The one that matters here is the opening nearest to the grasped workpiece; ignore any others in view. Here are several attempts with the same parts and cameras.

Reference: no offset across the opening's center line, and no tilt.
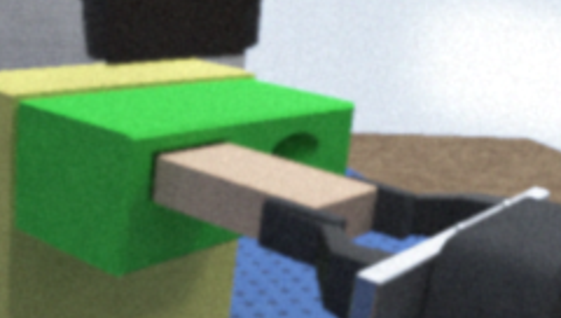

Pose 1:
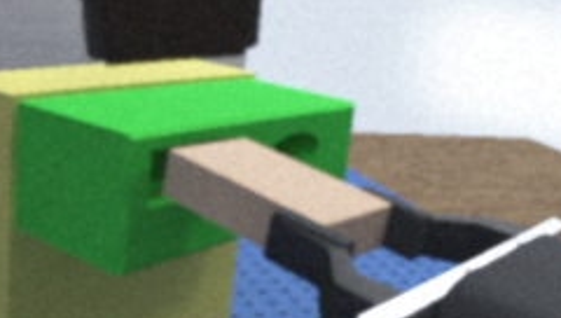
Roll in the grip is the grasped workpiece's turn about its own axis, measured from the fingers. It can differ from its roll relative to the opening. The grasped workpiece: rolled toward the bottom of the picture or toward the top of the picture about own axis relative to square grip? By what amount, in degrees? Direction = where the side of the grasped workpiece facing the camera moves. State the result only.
0.0 deg

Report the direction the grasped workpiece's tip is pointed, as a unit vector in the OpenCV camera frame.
[-0.67, -0.37, 0.64]

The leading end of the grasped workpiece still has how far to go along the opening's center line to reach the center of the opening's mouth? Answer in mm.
7.3 mm

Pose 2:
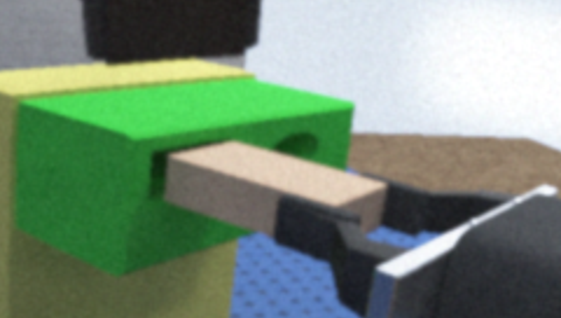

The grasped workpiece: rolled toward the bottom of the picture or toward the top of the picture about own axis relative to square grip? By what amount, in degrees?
0.0 deg

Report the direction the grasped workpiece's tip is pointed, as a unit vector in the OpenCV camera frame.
[-0.76, -0.26, 0.60]

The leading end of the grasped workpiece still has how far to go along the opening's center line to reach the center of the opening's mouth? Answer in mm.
1.4 mm

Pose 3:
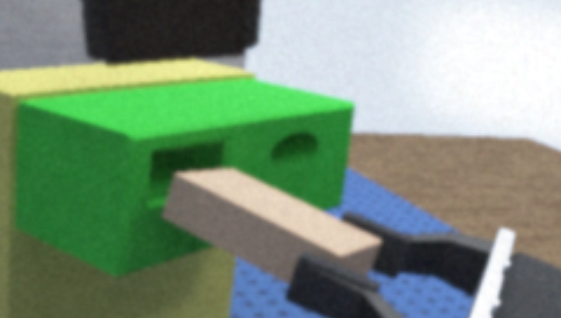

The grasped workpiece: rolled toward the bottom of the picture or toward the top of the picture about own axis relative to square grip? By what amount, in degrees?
up, 7.4 deg

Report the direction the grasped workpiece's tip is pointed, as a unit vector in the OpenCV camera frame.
[-0.76, -0.40, 0.50]

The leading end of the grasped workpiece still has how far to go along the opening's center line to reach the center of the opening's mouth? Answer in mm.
3.8 mm

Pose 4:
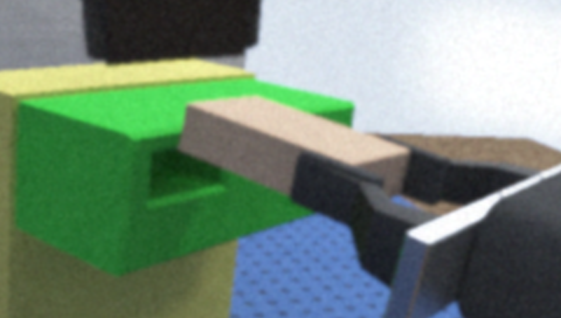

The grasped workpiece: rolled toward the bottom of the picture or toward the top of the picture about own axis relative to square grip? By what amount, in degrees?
0.0 deg

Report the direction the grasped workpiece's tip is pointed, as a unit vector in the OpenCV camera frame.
[-0.70, -0.34, 0.62]

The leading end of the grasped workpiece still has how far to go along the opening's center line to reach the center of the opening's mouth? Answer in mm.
8.3 mm
